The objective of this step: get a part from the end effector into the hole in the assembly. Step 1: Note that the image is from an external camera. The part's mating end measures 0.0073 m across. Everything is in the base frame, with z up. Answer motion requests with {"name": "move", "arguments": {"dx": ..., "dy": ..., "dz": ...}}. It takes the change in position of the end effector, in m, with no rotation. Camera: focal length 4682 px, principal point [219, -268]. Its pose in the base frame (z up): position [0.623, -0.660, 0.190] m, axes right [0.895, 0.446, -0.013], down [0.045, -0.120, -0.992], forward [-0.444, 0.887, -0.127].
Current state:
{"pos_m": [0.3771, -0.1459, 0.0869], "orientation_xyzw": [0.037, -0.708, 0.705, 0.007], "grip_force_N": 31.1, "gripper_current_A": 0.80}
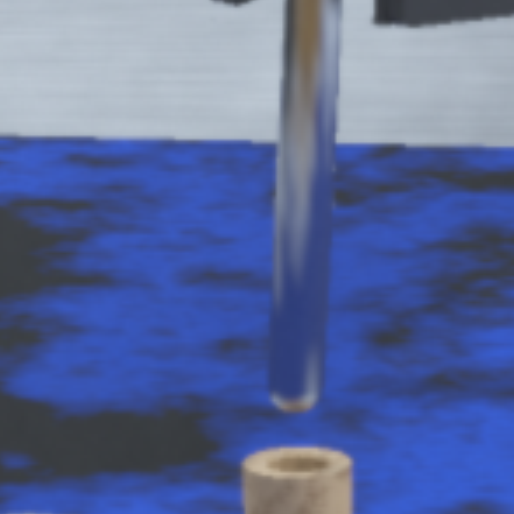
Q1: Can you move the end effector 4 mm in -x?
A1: {"name": "move", "arguments": {"dx": -0.0040, "dy": 0.0000, "dz": 0.0000}}

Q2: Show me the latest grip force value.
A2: 31.1 N
